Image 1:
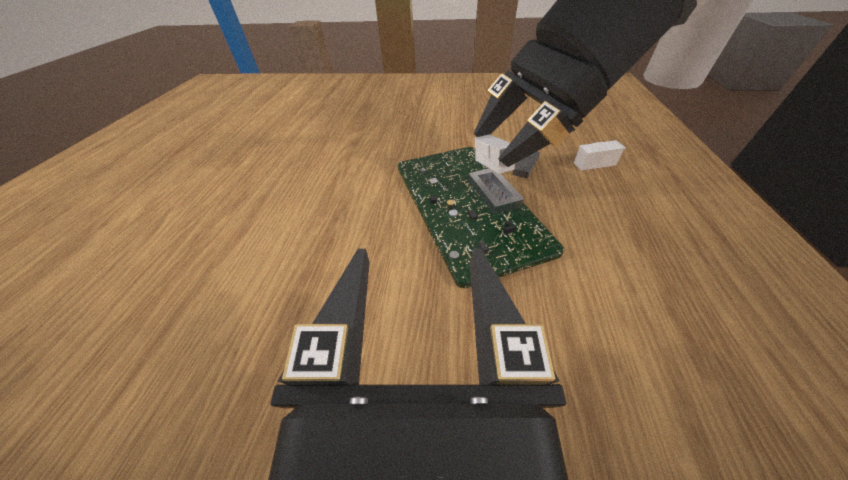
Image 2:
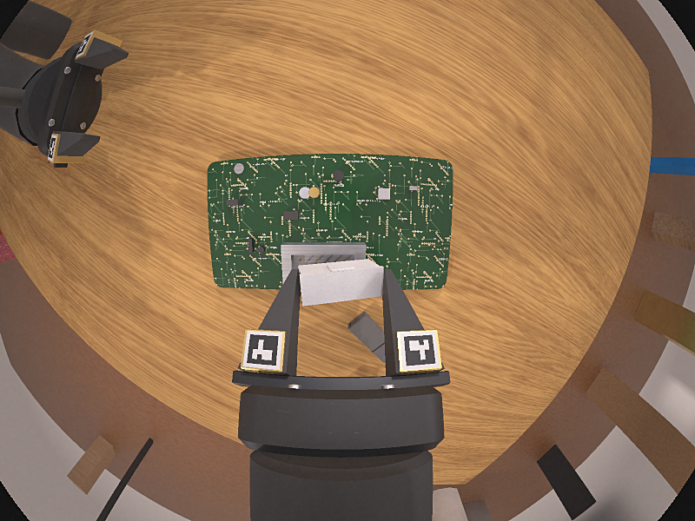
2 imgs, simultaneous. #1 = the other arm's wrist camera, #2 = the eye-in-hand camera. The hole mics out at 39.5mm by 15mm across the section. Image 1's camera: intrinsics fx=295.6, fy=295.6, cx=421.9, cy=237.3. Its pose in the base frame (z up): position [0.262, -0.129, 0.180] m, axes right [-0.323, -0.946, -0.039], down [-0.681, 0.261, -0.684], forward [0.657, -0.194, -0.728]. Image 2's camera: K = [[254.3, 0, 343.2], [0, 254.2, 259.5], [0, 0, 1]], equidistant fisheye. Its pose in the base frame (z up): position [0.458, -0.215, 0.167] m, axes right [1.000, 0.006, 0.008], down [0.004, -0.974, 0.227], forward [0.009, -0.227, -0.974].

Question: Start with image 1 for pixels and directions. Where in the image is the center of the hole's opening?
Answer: (495, 185)

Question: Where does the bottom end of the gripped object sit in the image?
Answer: (493, 164)

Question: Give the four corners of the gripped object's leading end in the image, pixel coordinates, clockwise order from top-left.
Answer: (475, 160), (489, 156), (514, 169), (498, 174)

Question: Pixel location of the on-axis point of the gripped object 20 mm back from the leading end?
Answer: (494, 141)

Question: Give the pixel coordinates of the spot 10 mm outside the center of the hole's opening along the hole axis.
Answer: (496, 176)

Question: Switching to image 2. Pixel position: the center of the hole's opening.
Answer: (323, 266)

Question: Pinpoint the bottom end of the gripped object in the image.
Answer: (334, 274)

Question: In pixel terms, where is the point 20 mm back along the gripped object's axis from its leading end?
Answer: (343, 286)

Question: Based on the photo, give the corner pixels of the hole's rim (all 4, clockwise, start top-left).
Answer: (291, 254), (355, 254), (355, 278), (292, 278)

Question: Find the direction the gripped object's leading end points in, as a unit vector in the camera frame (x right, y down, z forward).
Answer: [-0.24, -0.21, 0.95]

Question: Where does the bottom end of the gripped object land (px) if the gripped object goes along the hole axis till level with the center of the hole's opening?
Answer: (335, 267)

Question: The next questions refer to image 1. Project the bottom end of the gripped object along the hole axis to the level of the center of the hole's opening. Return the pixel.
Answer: (491, 180)

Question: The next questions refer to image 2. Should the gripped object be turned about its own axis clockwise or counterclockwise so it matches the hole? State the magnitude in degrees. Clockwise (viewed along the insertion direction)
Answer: Clockwise, 2°

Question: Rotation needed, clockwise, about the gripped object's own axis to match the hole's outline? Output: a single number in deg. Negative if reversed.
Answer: +2

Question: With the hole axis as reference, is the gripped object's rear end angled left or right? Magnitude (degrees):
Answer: Right, 13°

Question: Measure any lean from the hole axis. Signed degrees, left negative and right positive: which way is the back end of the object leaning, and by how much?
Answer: +13°

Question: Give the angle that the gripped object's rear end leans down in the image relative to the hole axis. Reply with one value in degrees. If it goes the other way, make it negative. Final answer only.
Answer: 0

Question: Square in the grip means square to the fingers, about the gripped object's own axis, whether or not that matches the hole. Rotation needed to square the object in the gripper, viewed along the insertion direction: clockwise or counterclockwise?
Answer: Clockwise

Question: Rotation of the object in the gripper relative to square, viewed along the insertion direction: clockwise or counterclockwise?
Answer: Counterclockwise

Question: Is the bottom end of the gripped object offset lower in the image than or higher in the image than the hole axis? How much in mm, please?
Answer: Lower, 0.3 mm

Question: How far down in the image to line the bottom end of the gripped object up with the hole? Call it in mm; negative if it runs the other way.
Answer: -0.3
